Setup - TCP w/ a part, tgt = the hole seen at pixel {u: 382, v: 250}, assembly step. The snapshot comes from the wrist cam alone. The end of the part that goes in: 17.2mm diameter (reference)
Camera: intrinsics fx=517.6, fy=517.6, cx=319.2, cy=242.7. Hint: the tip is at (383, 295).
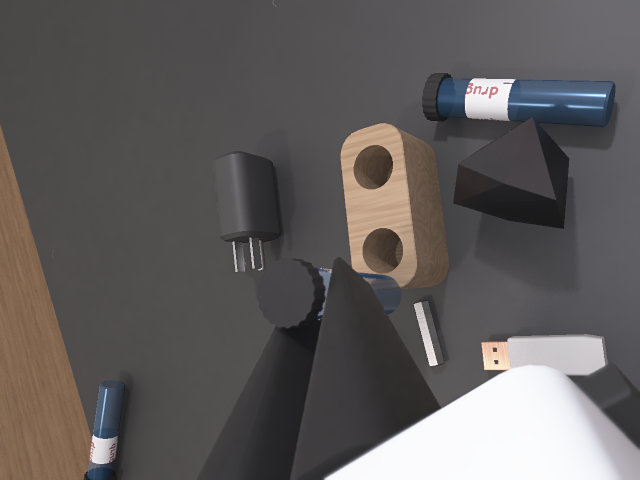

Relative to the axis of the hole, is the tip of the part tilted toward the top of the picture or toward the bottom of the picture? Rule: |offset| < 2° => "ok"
Down

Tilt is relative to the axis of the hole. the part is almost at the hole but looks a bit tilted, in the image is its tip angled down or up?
its tip is angled down.

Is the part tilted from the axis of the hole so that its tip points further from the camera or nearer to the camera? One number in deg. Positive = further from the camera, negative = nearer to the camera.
4

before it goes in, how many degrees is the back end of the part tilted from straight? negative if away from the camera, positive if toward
+4°
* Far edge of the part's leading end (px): (367, 294)
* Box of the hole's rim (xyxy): [362, 227, 403, 273]
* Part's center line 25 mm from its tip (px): (357, 294)
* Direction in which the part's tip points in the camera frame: [0.51, 0.09, 0.86]
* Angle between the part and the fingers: 45°

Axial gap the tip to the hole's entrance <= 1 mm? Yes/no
Yes
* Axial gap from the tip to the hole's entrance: 0.8 mm
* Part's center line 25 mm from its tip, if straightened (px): (353, 297)
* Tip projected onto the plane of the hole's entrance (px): (384, 294)
